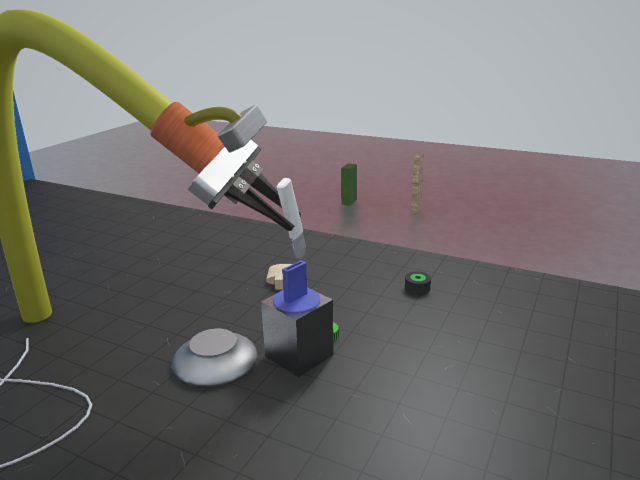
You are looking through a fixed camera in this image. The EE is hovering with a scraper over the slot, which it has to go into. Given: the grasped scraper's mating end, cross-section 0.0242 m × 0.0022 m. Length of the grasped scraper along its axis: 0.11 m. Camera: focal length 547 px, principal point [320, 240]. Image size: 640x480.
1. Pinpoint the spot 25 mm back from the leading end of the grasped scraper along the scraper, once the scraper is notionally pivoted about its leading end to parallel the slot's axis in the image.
[301, 238]
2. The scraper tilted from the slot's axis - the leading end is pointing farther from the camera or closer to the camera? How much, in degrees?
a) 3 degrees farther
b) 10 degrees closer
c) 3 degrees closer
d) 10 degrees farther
d
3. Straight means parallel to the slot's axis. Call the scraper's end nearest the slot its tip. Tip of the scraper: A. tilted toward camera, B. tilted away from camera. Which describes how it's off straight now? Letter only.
B
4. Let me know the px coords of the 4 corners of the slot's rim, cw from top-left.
[285, 268], [300, 261], [302, 262], [287, 269]
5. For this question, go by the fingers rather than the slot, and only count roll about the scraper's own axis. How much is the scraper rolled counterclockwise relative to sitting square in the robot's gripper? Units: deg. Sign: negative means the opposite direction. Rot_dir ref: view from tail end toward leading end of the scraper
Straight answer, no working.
-9
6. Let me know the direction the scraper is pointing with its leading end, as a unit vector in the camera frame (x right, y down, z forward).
[0.18, 0.80, 0.57]
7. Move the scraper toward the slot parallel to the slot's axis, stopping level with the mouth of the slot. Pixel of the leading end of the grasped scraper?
[302, 258]
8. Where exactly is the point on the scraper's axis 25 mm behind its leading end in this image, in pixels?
[298, 240]
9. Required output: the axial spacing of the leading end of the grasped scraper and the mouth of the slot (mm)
2.6
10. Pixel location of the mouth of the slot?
[294, 265]
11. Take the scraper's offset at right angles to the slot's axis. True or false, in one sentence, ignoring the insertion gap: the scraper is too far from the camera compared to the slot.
True, it is too far from the camera.
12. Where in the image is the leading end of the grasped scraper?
[302, 256]
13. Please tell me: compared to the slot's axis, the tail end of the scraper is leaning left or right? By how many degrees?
9 degrees left
